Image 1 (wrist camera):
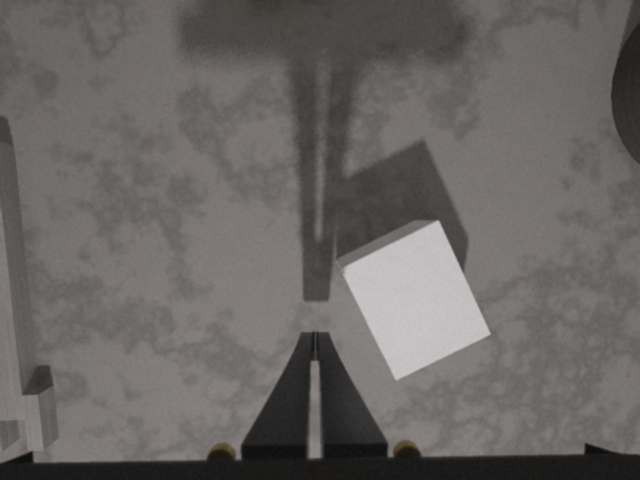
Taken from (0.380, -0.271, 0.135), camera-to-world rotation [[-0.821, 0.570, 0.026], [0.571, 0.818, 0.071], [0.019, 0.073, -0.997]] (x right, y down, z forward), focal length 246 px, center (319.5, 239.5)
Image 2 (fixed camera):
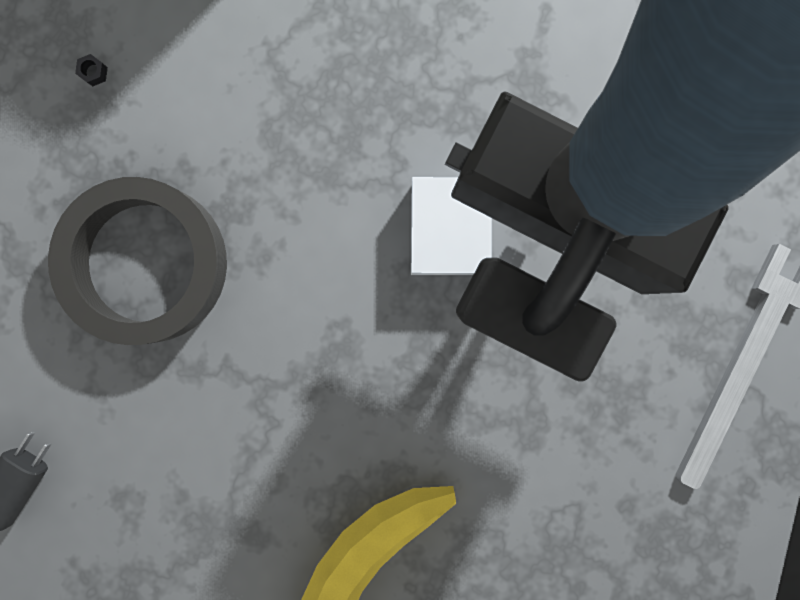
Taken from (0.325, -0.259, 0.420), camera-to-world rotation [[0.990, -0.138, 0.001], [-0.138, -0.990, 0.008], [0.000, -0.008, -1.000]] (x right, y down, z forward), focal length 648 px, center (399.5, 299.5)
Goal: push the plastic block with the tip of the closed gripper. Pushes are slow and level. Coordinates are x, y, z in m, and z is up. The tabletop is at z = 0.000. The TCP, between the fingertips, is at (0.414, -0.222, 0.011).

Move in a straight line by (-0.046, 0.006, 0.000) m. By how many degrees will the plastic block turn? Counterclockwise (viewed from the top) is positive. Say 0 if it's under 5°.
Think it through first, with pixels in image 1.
The push goes from (315, 336) to (395, 294).
In image 1, it goes mostly right.
The center of mass is at (405, 293).
The push's line passes through the center of mass.
Pushing right, through the center of mass, slides it with almost no turn.
Answer: 0

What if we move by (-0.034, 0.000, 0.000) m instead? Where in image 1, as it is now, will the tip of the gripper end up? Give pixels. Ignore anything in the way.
(369, 299)

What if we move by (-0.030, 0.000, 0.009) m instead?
(366, 309)
